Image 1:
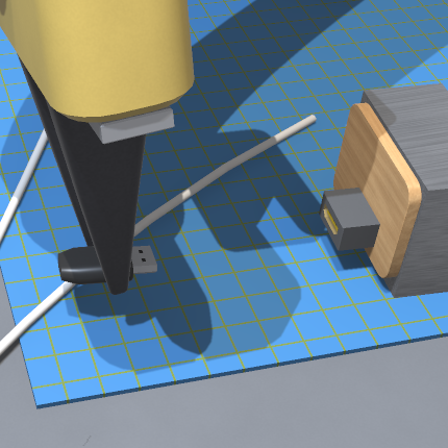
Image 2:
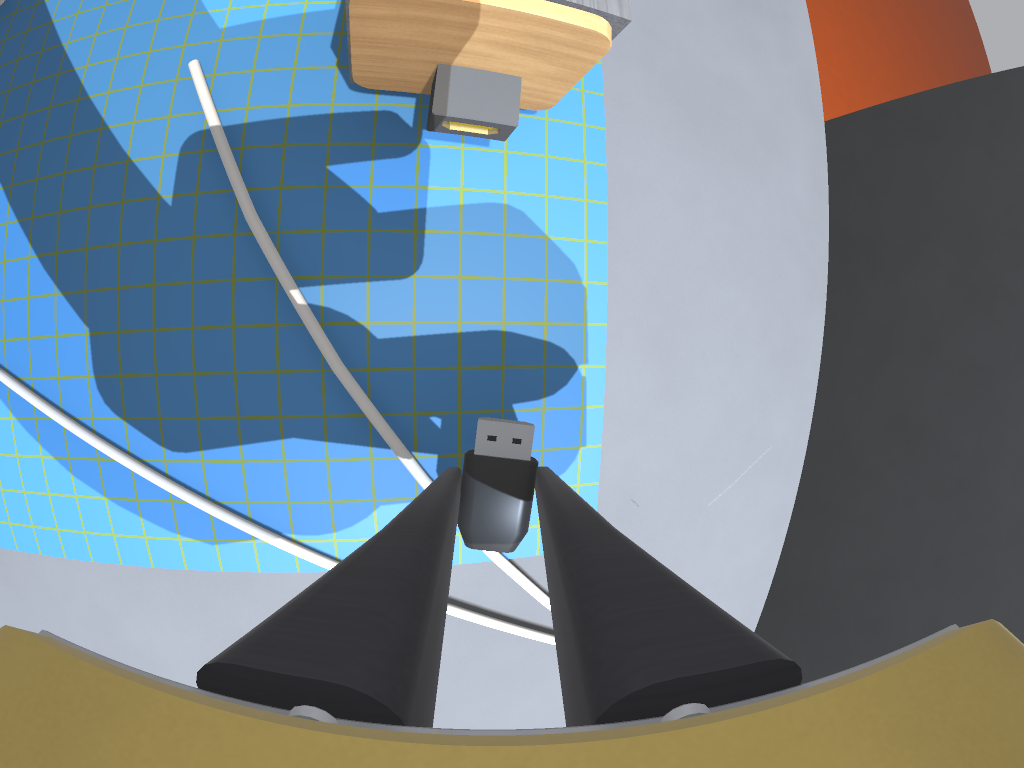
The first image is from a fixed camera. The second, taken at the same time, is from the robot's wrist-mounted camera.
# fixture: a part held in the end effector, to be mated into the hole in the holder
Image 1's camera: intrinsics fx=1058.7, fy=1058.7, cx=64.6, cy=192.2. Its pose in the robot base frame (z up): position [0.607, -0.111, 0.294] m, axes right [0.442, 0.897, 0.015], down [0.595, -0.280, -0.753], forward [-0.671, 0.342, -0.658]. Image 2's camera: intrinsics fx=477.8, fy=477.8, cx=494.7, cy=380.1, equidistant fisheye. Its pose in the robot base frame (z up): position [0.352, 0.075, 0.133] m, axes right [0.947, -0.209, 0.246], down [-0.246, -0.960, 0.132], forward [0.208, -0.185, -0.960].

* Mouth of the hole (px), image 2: (470, 128)
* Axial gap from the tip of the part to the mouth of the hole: 73.4 mm
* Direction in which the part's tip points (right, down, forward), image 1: [0.99, -0.06, 0.10]
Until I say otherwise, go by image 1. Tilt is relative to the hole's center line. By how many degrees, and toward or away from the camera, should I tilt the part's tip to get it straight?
2 degrees, away from the camera.
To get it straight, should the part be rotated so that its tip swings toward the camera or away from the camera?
Away from the camera
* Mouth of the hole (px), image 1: (330, 220)
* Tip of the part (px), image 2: (506, 421)
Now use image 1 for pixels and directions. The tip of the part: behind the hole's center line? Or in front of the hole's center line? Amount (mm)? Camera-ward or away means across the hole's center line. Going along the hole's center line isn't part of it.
In front, 12.0 mm
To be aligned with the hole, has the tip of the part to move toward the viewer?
No
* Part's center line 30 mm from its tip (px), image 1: (72, 266)
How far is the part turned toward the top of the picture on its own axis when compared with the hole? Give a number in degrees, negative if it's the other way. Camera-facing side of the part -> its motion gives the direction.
14
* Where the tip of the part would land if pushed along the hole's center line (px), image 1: (344, 239)
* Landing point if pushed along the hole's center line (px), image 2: (527, 132)
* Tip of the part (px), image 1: (153, 260)
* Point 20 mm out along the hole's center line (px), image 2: (464, 201)
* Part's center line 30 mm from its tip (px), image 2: (491, 531)
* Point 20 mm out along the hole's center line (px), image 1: (280, 225)
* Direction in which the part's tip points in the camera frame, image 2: [0.12, -0.99, -0.11]
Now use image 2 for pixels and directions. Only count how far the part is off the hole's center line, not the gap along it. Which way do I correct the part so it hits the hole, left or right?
left
